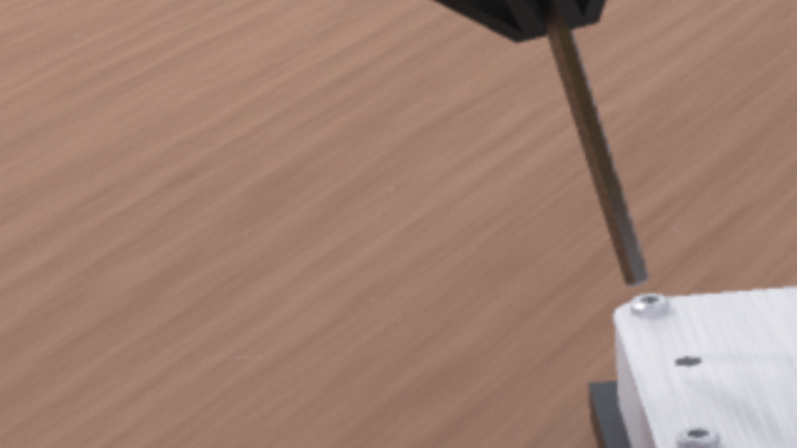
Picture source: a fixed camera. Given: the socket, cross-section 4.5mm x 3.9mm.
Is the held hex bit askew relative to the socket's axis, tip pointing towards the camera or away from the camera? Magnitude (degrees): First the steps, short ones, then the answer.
If it were straight, the held hex bit would be seen about 71° from end-on
It's seen about 70° from end-on
Its rear end leans 71 - 70 = 1° towards the camera, so its tip points away from the camera
So: Away, 1°

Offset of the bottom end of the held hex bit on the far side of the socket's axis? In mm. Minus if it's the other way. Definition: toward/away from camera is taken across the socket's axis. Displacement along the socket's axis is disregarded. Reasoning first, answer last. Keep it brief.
Tip at (638, 281), socket at (688, 361)
Gap along the axis ≈ 11.9 mm
Pushed straight in, it lands at (641, 359)
Its miss has a component of 3.9 px away from the camera
Scale that way ≈ 2.44 px/mm
Offset = 3.9 / 2.44 = 1.6 mm
So: +1.6

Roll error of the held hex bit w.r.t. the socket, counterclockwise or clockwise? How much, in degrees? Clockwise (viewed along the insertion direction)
Unclear from this view: probably between 33° clockwise and 10° counterclockwise. I'd look again from closer, or from another side.
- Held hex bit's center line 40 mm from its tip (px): (556, 21)
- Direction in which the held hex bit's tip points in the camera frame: [0.28, 0.90, 0.33]
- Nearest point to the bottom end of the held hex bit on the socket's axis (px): (684, 283)
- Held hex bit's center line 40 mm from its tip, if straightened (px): (624, 7)
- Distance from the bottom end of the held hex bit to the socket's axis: 6.8 mm
